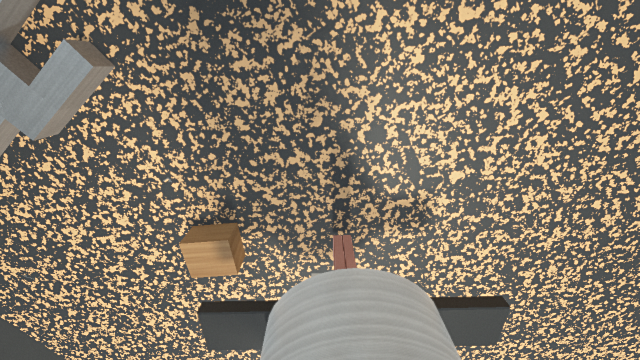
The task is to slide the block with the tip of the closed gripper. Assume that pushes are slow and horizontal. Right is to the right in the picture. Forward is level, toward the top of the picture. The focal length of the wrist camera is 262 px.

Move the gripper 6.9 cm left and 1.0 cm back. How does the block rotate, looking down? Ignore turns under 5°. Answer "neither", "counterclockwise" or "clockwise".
clockwise

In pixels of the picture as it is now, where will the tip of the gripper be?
[222, 259]

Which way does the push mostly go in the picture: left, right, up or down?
left

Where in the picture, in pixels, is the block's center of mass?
[214, 249]

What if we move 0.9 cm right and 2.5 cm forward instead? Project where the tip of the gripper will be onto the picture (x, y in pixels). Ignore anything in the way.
[359, 206]

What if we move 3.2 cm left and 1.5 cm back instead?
[287, 264]

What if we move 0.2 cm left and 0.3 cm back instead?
[338, 248]

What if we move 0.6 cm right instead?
[352, 244]
